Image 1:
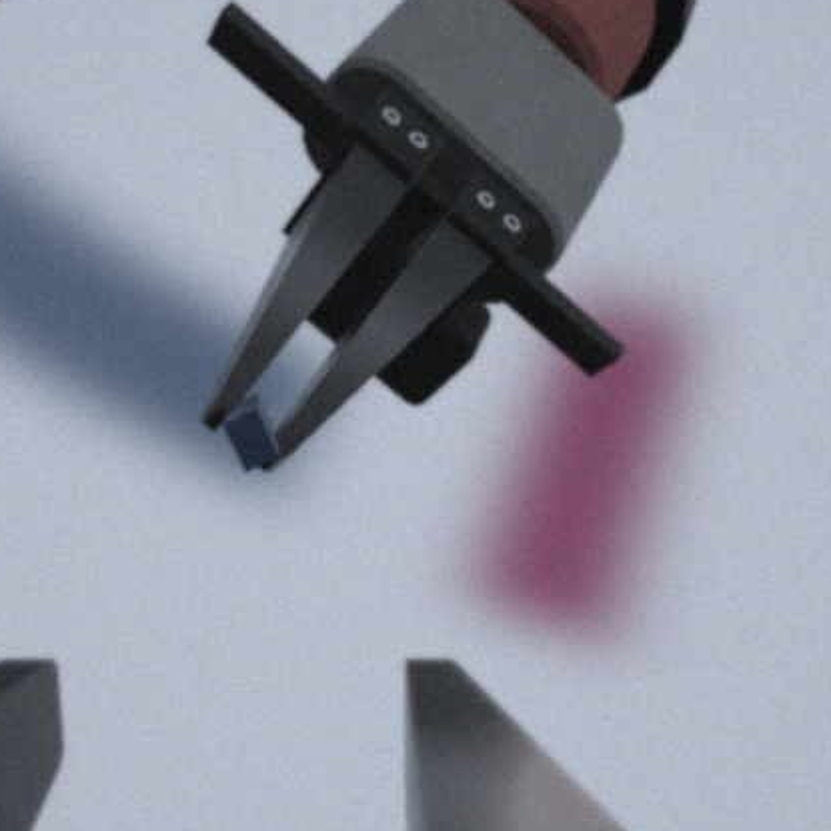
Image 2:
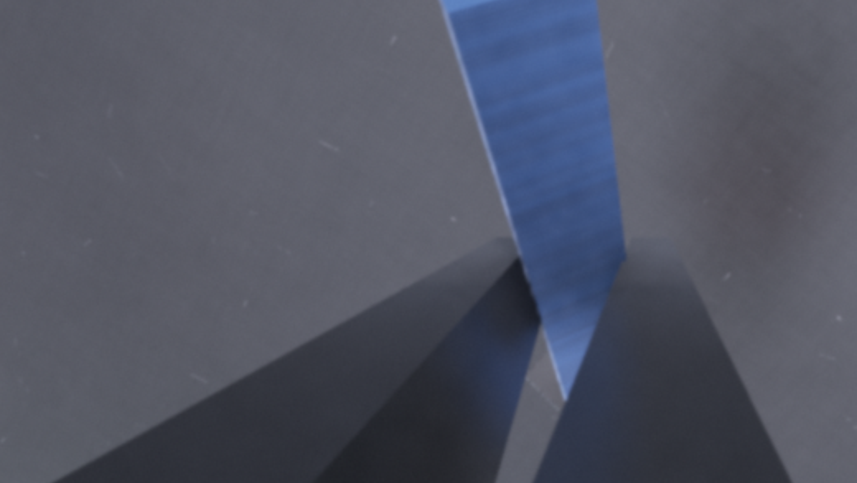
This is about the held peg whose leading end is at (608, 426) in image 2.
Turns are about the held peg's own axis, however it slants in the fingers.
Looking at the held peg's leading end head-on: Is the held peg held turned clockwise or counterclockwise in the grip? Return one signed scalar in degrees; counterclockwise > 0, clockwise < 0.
-26
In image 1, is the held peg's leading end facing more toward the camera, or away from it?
Toward
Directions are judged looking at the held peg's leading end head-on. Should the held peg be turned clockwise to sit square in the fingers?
No
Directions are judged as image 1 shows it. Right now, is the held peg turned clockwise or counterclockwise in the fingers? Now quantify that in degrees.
26 degrees clockwise
